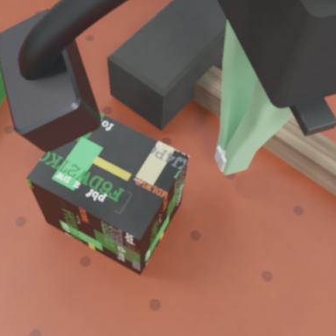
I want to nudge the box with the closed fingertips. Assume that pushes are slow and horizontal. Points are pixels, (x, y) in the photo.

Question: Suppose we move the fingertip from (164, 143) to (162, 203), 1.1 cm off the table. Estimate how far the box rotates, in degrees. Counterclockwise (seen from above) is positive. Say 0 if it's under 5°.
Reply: -31
